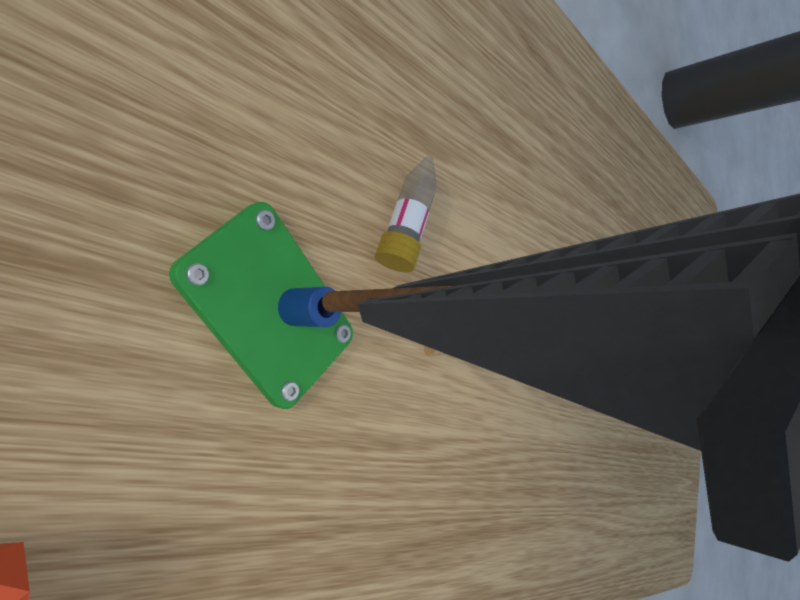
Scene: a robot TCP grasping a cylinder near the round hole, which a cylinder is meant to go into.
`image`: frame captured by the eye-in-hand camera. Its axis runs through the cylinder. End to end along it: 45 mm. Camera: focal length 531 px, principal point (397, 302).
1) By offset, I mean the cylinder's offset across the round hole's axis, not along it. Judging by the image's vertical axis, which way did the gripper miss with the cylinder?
Up

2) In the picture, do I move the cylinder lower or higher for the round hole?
Move it lower in the picture.

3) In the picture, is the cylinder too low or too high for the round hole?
It's too high in the picture.
